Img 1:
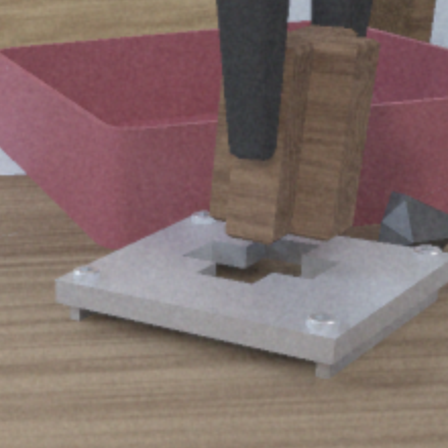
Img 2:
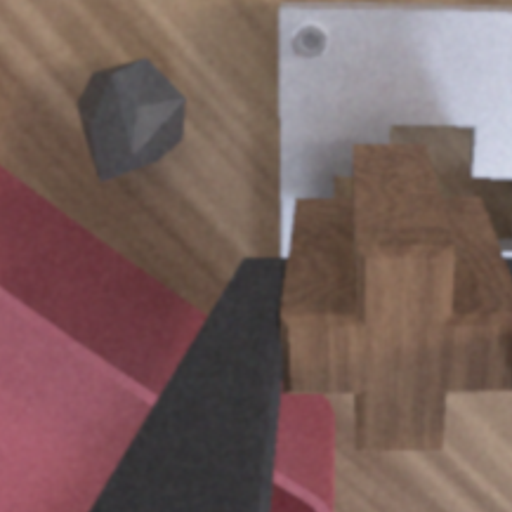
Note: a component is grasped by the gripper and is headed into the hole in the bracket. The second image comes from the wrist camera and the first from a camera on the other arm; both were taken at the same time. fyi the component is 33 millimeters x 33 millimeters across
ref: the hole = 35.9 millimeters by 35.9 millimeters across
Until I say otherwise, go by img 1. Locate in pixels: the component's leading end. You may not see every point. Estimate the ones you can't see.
(278, 225)
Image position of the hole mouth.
(259, 258)
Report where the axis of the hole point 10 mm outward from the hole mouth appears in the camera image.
(262, 220)
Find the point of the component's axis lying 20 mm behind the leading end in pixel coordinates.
(288, 146)
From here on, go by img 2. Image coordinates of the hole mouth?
(428, 215)
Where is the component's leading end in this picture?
(387, 228)
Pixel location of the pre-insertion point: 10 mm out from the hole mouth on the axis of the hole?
(433, 239)
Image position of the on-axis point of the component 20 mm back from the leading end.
(393, 277)
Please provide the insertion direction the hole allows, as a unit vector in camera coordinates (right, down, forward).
[0.00, -0.34, 0.94]
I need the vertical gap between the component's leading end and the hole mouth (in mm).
6.6
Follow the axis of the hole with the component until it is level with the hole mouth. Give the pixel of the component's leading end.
(385, 213)
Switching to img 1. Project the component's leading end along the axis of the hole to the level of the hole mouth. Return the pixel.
(276, 250)
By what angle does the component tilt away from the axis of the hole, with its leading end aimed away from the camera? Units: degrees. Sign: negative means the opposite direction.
+1
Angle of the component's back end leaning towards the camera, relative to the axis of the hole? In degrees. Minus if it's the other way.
+1
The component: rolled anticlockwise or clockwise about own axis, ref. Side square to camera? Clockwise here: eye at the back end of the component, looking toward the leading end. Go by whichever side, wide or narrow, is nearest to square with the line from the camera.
Clockwise
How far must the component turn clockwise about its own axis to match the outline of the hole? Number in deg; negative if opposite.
+1
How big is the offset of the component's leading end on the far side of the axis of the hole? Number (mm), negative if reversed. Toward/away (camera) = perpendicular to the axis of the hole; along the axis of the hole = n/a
+7.0
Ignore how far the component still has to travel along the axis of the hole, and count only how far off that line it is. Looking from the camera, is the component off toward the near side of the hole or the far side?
Far side
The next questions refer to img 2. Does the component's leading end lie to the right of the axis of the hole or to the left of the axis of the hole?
Left
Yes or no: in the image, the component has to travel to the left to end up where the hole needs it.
No
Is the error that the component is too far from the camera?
No
